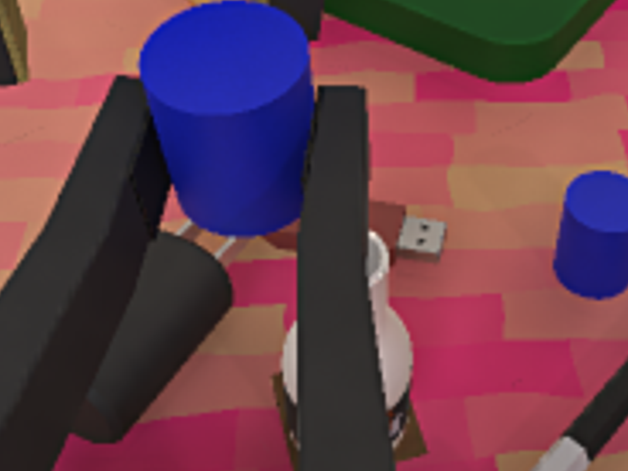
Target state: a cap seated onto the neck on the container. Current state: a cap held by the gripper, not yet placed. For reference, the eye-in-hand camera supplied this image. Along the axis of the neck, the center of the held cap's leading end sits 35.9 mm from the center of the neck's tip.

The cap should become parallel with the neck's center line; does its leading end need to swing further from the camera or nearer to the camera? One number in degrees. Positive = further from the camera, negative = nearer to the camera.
-2
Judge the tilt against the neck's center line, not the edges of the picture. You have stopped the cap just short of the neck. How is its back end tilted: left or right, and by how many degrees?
Left, 3°
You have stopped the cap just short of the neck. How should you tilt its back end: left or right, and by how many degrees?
Right, 3°
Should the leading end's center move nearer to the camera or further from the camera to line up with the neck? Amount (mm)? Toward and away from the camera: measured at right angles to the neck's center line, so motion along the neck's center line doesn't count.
further, 10.5 mm
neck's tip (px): x=347, y=257
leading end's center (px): x=250, y=180
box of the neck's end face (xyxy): [305, 225, 388, 291]
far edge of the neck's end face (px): x=344, y=224
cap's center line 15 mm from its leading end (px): x=237, y=115
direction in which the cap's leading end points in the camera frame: [-0.06, 0.67, 0.74]
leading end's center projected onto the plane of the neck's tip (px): x=264, y=310
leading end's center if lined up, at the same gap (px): x=347, y=127
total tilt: 4°
